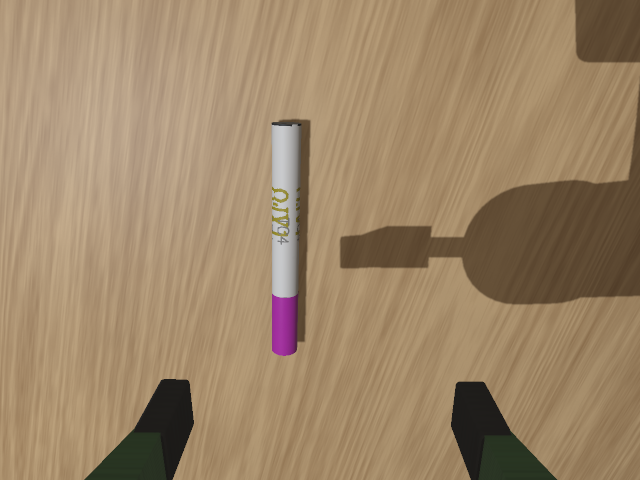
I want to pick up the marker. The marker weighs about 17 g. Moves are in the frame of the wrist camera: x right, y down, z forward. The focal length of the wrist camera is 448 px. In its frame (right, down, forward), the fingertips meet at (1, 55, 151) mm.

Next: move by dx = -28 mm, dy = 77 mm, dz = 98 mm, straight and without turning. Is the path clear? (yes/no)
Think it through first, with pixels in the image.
Path of the gripper's tip: (322, 403) to (270, 476)
Height above the table: 131 mm to 63 mm
Nothing is in the way.
Answer: yes

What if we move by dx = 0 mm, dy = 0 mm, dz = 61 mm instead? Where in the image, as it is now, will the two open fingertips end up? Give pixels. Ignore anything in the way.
(229, 355) and (414, 357)

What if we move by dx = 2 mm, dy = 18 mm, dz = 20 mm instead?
(213, 430) and (443, 431)

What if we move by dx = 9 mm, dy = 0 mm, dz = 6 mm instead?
(221, 395) and (472, 397)
